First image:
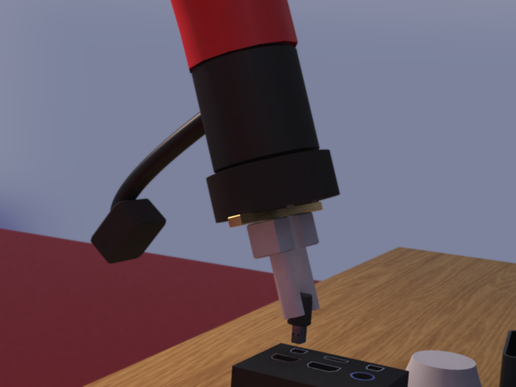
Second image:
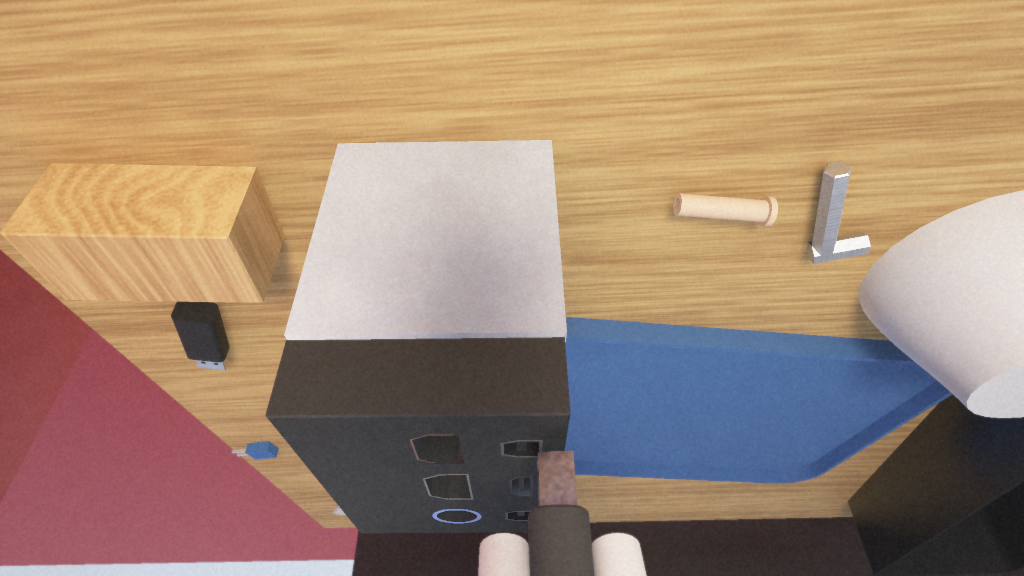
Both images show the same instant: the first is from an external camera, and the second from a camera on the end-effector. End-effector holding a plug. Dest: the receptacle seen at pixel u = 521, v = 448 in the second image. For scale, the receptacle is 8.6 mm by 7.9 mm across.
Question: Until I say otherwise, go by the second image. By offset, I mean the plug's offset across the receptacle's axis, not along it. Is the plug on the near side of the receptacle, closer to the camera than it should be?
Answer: Yes
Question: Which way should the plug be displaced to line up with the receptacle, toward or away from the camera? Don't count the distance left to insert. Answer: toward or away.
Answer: away
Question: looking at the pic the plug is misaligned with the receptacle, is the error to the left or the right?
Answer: to the right
